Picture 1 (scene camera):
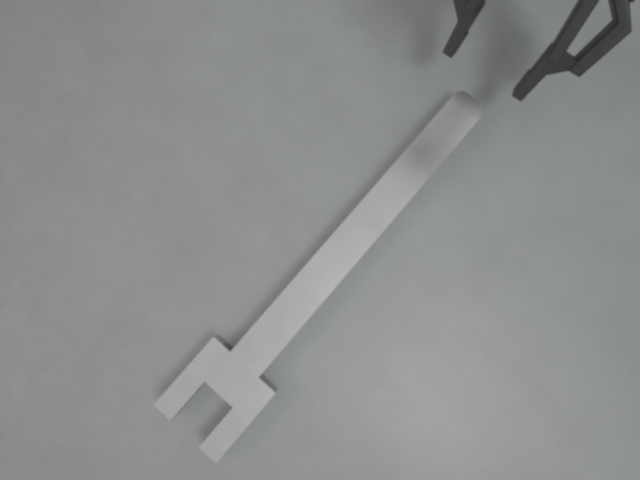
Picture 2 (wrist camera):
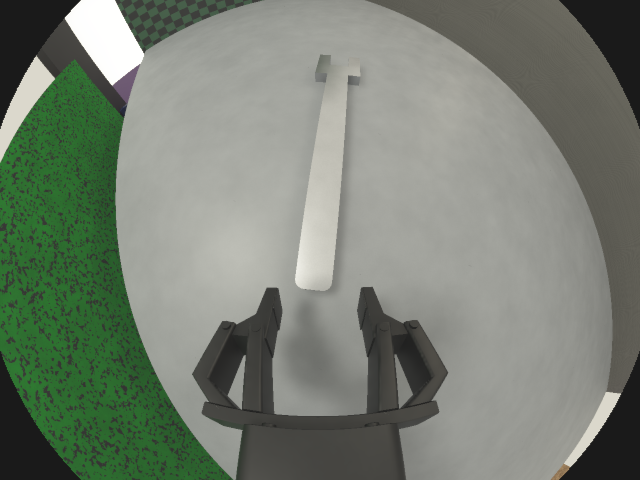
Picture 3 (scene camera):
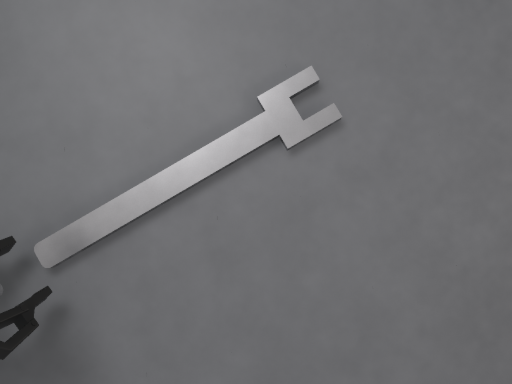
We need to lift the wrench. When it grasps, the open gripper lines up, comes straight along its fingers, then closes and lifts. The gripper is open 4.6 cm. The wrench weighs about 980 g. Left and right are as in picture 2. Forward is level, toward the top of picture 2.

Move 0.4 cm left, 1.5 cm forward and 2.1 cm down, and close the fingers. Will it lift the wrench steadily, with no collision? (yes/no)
no

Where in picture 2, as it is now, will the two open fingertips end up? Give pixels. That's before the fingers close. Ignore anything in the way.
(281, 277) and (347, 277)

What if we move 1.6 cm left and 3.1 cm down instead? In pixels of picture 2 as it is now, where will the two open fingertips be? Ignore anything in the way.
(267, 297) and (330, 298)

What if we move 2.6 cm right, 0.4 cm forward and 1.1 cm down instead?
(324, 294) and (393, 291)
